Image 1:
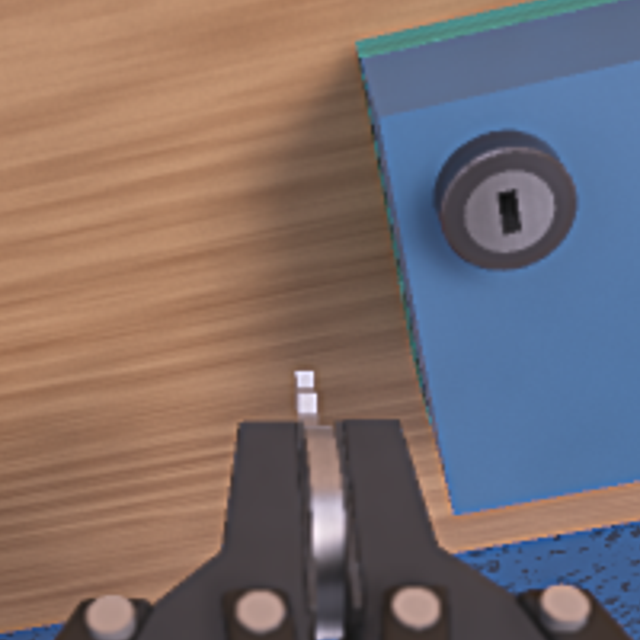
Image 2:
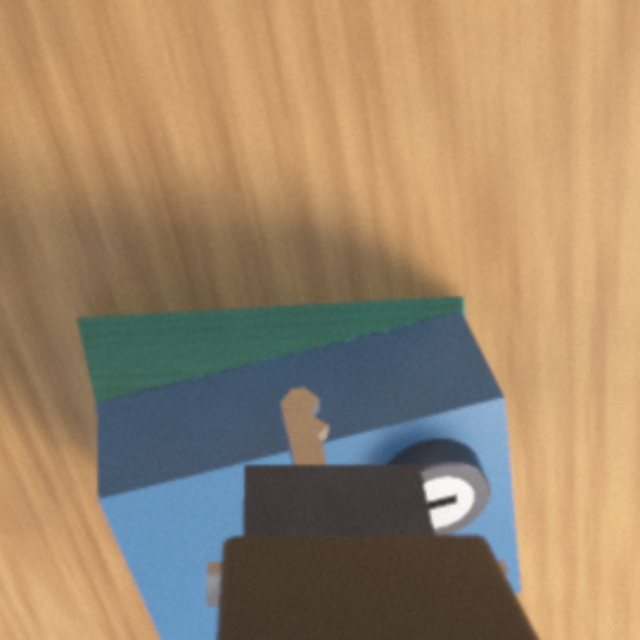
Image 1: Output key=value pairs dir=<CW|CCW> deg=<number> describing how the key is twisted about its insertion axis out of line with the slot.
dir=CW deg=12
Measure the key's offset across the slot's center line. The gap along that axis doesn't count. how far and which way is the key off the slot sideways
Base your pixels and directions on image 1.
34.5 mm left
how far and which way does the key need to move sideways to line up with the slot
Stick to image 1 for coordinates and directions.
34.5 mm right
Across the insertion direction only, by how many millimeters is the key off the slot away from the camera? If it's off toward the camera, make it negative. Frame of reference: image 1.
+18.3 mm
